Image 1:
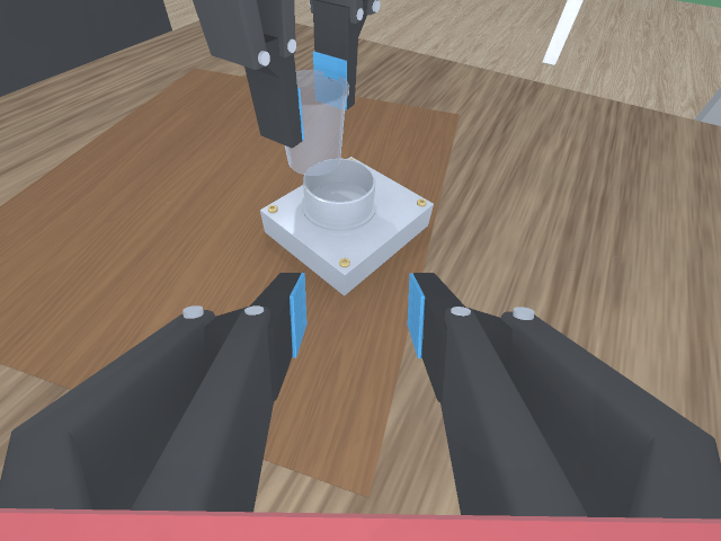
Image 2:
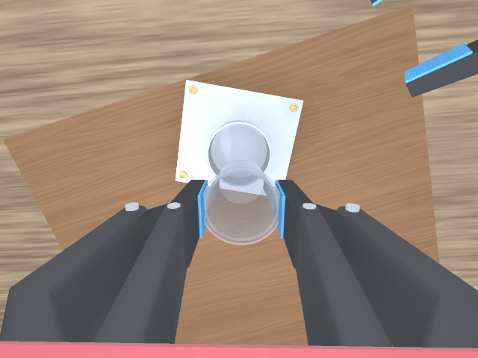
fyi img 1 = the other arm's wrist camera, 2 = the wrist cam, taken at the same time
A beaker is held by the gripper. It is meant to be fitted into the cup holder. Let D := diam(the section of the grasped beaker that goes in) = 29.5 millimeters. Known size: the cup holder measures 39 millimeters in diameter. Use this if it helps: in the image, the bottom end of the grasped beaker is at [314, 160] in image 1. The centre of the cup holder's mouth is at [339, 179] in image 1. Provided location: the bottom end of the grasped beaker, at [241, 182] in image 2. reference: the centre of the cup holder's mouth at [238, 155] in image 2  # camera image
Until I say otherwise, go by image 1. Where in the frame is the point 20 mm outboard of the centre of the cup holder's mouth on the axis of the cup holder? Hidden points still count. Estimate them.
[339, 148]
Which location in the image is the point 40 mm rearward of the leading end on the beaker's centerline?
[309, 88]
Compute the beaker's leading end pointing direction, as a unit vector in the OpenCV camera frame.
[-0.02, 0.64, 0.77]
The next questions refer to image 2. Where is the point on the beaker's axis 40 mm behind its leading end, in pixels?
[241, 207]
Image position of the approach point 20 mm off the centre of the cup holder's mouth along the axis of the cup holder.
[238, 161]
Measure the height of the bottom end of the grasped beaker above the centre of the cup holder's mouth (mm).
6.9 mm
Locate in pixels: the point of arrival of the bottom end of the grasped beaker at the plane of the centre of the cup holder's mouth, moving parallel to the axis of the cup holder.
[241, 179]
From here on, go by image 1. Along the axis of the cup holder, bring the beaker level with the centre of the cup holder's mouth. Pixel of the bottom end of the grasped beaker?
[315, 170]
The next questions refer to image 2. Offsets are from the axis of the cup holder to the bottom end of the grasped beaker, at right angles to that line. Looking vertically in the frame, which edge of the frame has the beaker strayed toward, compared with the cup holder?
The bottom edge
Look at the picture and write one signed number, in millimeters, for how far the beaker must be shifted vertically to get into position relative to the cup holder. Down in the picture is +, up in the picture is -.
-16.2 mm
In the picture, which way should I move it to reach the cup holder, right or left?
left
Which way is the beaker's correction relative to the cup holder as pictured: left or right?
Left
